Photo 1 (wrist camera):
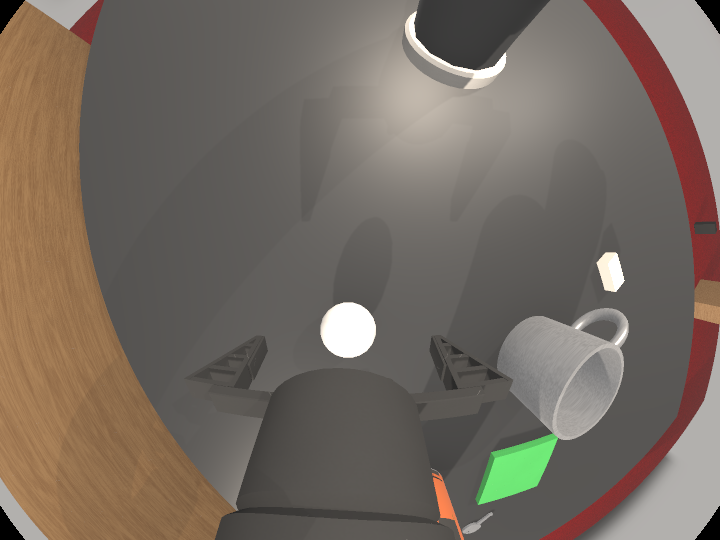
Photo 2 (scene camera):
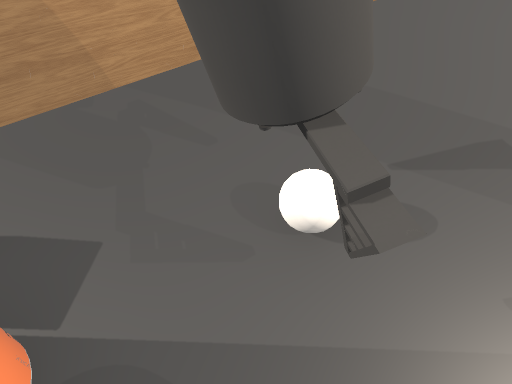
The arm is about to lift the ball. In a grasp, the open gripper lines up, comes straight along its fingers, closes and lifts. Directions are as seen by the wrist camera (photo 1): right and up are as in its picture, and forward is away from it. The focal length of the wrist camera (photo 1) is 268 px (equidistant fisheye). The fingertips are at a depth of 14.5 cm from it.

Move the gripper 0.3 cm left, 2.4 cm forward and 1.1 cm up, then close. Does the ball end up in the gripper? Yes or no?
Yes

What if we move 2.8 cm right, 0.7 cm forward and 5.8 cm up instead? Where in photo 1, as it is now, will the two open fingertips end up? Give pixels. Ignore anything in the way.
(314, 242) and (472, 242)
